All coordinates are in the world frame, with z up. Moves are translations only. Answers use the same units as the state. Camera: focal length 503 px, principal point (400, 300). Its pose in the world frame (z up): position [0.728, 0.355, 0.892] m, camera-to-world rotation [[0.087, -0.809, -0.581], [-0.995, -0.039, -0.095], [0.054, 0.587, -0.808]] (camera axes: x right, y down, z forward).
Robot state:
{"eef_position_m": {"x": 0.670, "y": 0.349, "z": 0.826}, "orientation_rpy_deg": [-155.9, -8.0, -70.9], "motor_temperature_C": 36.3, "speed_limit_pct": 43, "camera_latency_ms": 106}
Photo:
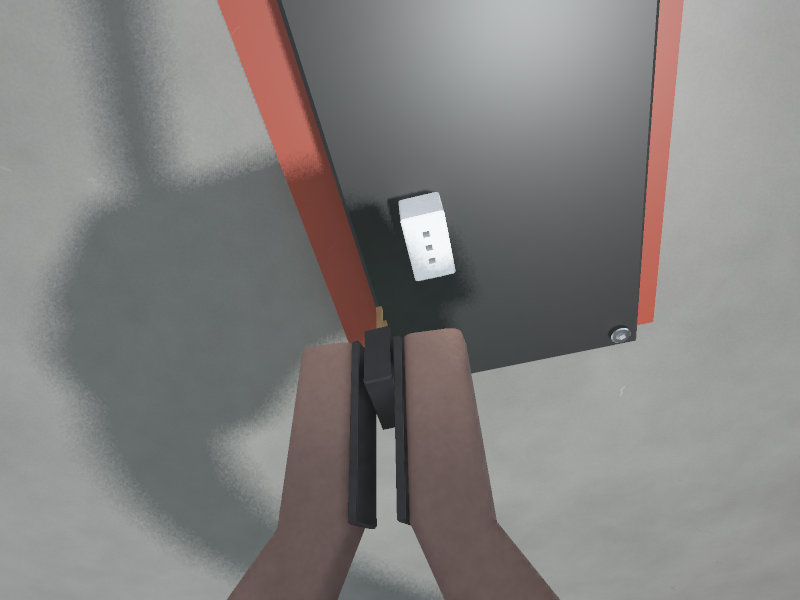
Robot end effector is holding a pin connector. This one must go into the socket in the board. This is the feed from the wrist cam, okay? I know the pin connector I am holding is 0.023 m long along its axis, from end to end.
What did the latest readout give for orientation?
[-155.9, -8.0, -70.9]
